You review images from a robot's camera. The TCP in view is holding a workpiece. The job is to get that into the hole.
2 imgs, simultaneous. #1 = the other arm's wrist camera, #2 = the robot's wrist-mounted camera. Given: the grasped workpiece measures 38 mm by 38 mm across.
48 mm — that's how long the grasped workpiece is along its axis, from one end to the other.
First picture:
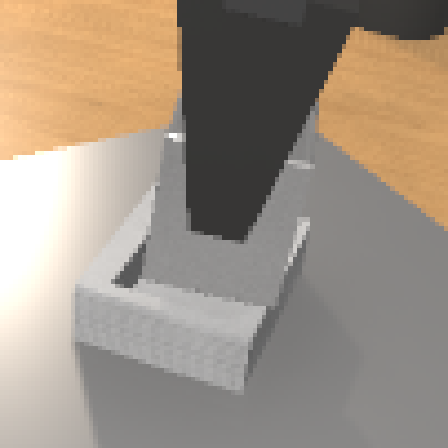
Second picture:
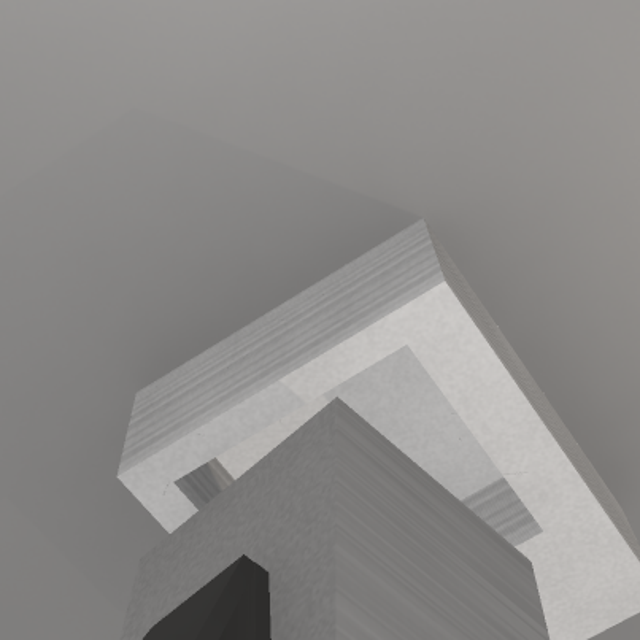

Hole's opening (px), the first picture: (196, 267)
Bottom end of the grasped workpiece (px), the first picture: (216, 256)
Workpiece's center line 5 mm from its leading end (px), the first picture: (219, 242)
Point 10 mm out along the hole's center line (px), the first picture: (200, 239)
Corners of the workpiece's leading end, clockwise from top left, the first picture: (166, 209), (281, 234), (271, 308), (144, 280)
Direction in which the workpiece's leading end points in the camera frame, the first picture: [-0.15, 0.78, 0.61]
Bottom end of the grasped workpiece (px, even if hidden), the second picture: (335, 555)
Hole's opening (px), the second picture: (363, 507)
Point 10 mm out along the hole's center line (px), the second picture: (369, 558)
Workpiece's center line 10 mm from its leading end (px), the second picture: (335, 612)
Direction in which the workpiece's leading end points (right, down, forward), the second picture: [0.00, -0.38, 0.93]
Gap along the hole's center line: 5 mm
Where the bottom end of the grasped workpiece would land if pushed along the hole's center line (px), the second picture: (333, 528)
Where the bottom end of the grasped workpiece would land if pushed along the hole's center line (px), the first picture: (214, 271)
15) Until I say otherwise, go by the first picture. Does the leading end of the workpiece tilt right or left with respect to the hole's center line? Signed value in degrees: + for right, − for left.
-3
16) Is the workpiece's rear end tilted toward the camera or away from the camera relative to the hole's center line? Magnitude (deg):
Toward, 2°
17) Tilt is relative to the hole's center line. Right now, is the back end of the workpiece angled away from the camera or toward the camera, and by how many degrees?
Toward the camera, 2 degrees
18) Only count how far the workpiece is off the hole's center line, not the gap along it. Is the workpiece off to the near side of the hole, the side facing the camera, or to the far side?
near
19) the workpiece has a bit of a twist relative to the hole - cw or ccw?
ccw
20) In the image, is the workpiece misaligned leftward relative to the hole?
No
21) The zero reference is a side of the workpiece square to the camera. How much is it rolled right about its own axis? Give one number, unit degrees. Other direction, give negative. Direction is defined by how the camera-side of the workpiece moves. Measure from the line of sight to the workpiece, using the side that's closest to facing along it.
0
